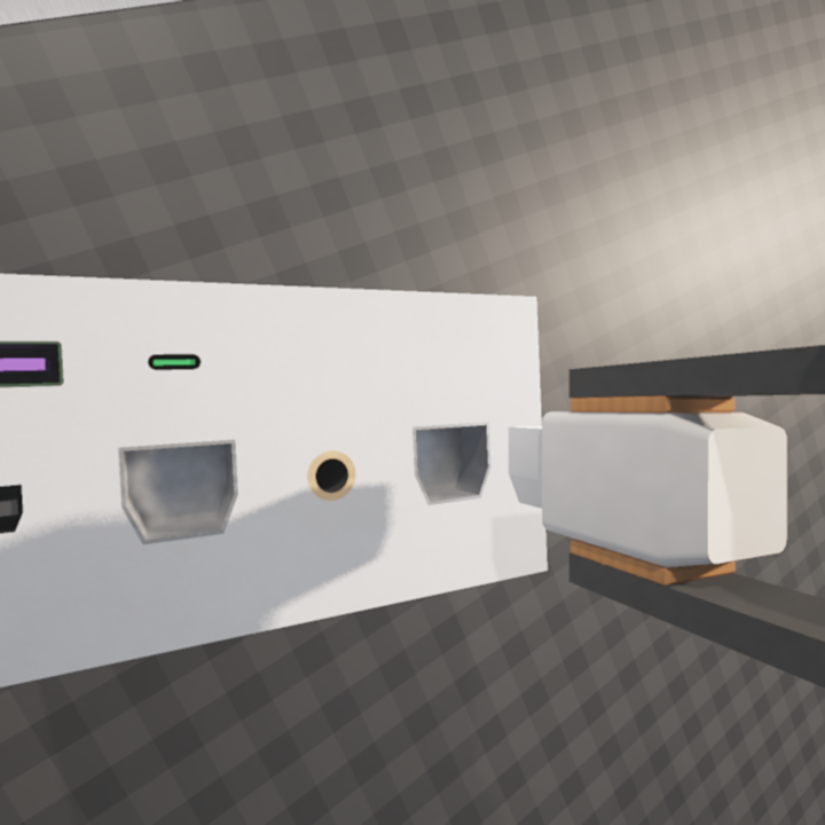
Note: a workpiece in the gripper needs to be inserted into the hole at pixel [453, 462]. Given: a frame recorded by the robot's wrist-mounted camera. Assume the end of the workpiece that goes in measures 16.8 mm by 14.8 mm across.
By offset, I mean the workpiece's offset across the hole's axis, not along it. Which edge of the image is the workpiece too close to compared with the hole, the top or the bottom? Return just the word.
top
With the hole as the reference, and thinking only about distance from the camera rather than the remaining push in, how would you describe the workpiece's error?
Further from the camera than the target
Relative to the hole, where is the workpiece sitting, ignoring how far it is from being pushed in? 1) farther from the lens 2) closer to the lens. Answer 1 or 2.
1
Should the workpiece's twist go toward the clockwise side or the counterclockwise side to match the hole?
counterclockwise
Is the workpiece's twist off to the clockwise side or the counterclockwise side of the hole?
clockwise
